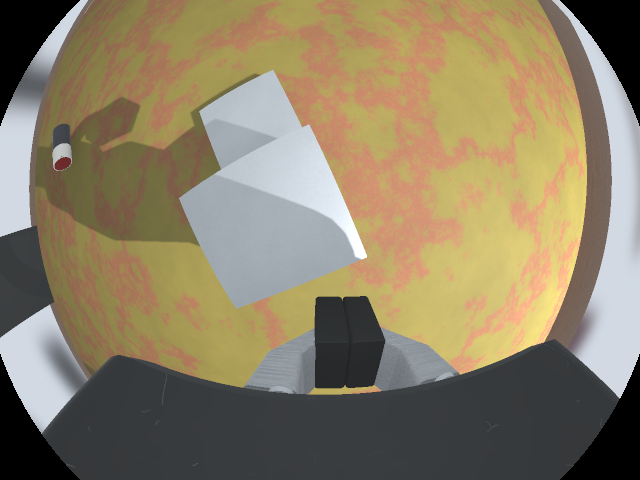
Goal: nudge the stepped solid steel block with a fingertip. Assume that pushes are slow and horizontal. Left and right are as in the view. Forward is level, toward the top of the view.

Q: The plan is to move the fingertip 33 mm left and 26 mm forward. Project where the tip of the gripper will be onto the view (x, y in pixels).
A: (263, 265)

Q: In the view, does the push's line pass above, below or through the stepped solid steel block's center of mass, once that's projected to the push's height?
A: Below it

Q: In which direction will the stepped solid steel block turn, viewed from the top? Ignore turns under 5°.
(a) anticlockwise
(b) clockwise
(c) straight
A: b
